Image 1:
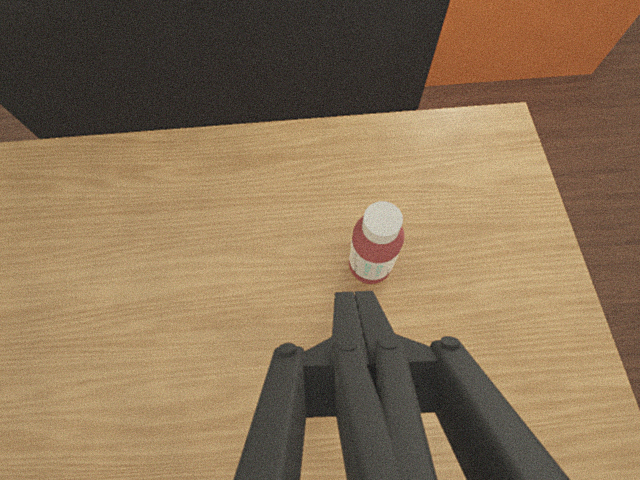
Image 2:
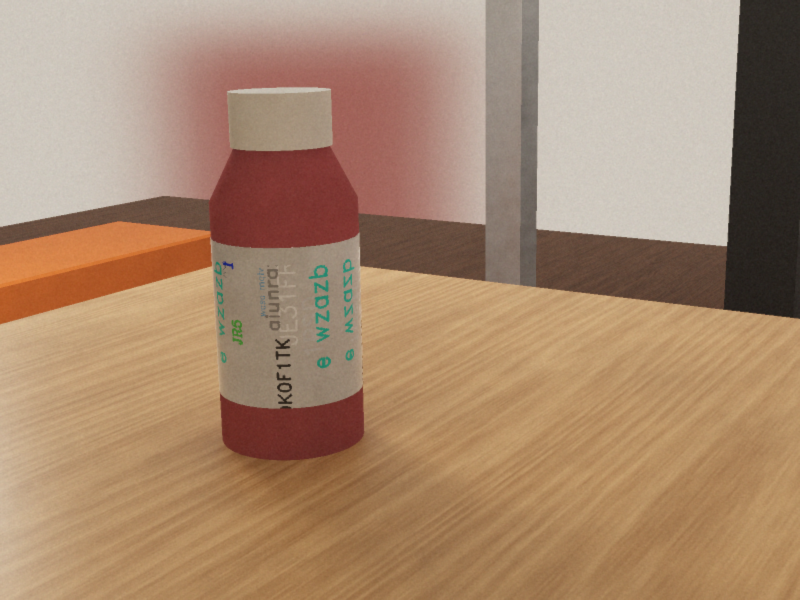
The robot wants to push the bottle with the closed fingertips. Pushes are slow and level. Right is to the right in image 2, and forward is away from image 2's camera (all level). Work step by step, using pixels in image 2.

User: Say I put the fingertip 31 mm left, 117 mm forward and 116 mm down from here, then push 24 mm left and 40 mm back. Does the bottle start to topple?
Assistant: Center of mass: [287, 287]
Path: [369, 101] to [276, 112]
The push is 93 mm up, and the edge of the base is 21 mm past the center of mass.
Tipping takes table friction over about 0.2, and most tables have more.
Answer: Yes.
